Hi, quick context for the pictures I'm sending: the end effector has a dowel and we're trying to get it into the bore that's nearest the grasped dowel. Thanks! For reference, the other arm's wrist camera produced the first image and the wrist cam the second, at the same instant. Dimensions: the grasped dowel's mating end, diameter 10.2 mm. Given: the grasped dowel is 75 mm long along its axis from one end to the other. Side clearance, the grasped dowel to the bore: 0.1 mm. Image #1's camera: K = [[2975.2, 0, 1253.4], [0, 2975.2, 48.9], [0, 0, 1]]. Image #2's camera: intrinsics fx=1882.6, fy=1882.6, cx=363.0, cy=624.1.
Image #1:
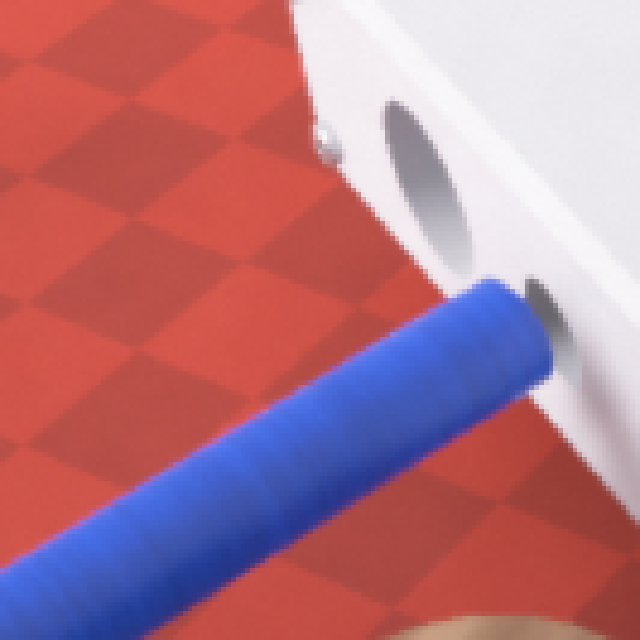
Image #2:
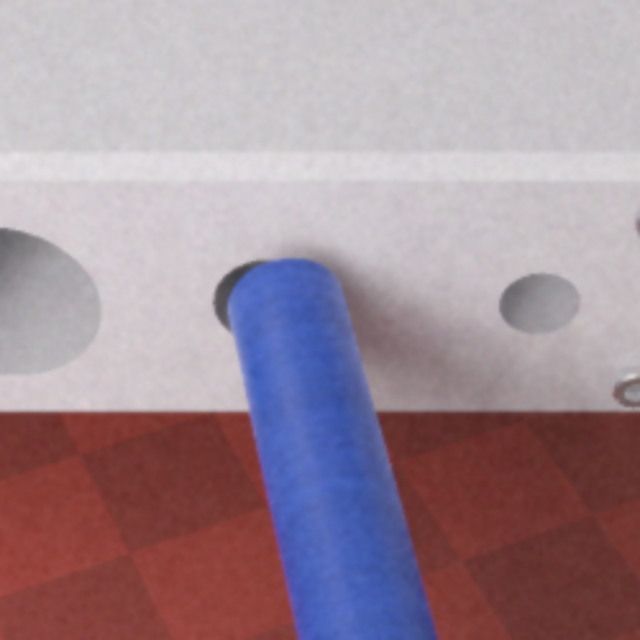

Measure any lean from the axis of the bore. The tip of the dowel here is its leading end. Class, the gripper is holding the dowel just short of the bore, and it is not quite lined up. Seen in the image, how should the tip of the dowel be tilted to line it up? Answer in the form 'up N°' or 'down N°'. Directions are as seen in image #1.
down 7°
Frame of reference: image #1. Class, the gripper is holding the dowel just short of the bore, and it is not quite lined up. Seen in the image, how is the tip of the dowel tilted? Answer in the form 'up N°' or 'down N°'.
up 7°
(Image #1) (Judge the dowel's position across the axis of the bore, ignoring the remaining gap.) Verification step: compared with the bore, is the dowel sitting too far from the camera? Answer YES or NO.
NO
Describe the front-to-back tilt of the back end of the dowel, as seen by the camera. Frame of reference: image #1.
Leaning toward the camera
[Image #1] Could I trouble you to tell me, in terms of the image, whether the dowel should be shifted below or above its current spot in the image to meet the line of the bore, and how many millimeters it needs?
Below, 1.5 mm
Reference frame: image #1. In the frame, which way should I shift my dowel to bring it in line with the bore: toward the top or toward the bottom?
bottom
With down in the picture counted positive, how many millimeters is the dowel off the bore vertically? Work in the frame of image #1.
-1.5 mm
